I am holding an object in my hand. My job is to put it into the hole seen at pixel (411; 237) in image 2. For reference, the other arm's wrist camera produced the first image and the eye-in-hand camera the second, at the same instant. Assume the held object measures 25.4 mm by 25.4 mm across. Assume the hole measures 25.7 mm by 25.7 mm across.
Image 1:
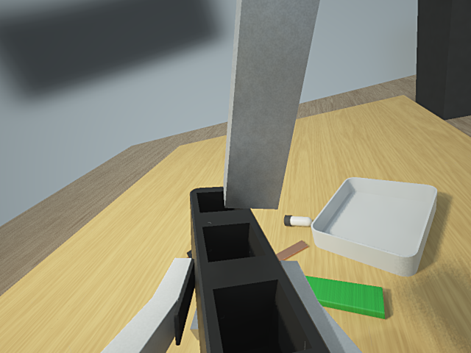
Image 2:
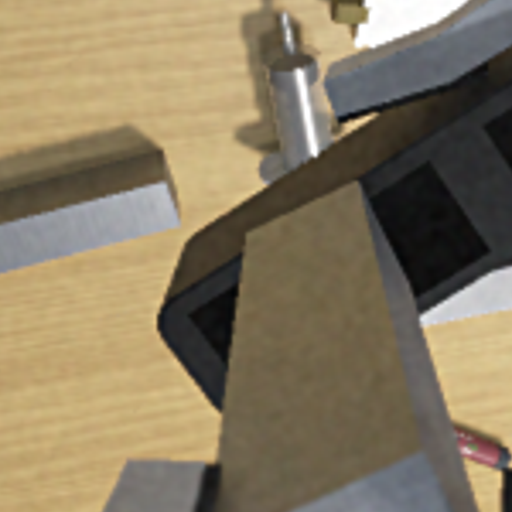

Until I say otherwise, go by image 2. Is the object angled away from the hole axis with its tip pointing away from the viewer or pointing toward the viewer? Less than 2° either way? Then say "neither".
Away
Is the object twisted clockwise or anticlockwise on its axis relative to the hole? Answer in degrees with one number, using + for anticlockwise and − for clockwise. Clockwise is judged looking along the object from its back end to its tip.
-8
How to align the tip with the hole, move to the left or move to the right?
Right
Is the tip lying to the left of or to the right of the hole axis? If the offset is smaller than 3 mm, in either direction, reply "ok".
Left
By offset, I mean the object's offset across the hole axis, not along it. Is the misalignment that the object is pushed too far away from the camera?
No
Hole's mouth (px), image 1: [231, 239]
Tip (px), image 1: [248, 194]
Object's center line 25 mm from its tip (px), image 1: [254, 149]
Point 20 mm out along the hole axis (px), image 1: [233, 203]
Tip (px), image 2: [328, 259]
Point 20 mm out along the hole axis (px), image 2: [418, 272]
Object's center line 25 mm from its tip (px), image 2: [333, 303]
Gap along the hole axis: 16.1 mm
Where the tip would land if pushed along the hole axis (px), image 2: [329, 232]
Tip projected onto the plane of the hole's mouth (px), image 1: [246, 221]
